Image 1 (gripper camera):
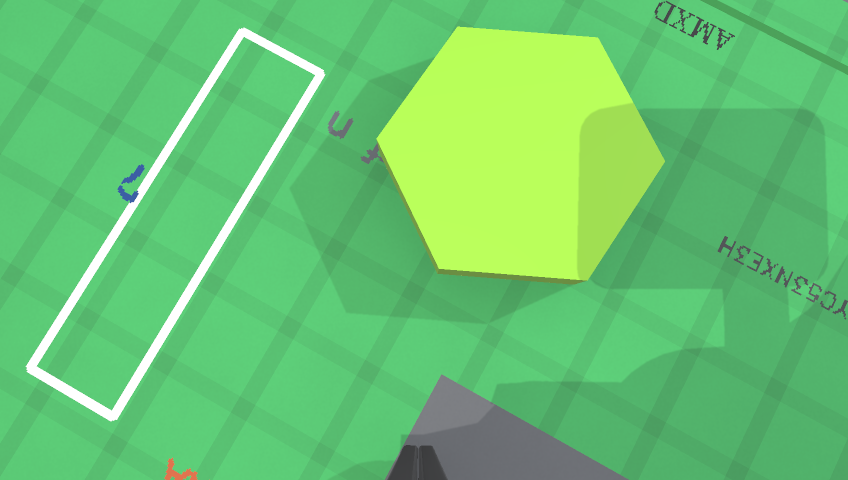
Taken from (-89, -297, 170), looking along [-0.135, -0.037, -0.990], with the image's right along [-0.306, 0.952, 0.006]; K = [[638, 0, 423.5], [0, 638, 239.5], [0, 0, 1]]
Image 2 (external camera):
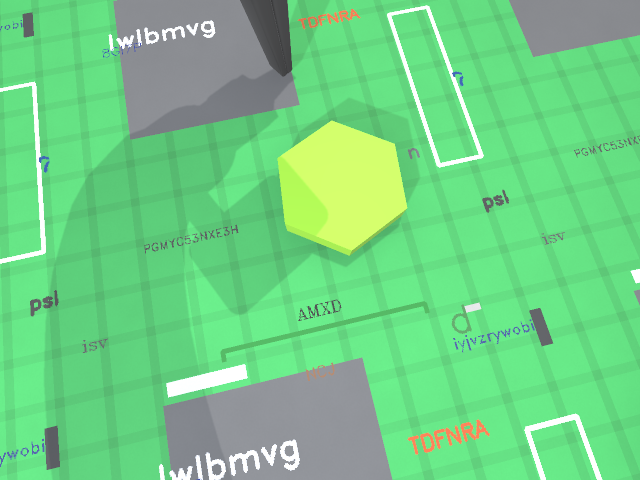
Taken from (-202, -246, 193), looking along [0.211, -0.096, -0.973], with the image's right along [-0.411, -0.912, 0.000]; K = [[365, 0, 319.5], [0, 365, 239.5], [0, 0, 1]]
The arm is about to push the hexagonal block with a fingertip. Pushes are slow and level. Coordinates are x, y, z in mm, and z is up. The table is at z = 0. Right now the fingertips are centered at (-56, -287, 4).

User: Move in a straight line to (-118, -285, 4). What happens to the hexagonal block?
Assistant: It slides along with almost no turn.

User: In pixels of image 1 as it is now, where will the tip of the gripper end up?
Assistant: (497, 238)

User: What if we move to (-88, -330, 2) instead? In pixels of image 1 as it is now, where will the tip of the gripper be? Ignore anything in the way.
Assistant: (298, 295)
